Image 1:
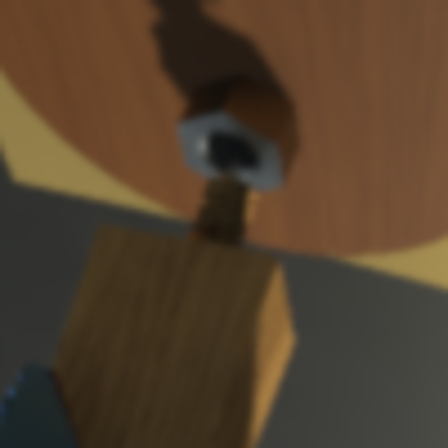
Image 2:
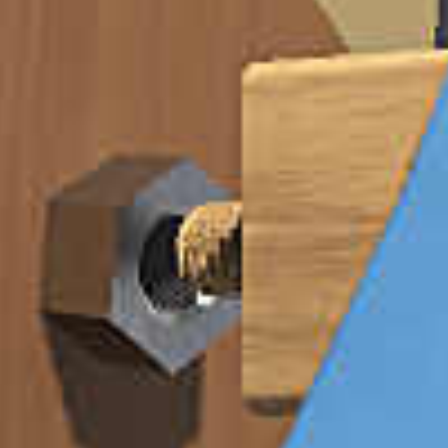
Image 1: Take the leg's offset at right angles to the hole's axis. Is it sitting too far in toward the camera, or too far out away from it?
Too far out away from it
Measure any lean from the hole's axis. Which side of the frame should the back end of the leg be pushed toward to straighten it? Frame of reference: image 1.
Left
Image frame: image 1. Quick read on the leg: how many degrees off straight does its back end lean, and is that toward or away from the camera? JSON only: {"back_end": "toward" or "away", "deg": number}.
{"back_end": "away", "deg": 4}
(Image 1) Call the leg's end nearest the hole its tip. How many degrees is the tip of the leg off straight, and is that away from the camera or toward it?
4°, toward the camera
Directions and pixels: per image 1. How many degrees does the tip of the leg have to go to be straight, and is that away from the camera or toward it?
4°, away from the camera
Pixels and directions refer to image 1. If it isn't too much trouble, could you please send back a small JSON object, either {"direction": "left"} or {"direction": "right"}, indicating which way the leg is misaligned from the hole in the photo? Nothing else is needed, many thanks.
{"direction": "right"}
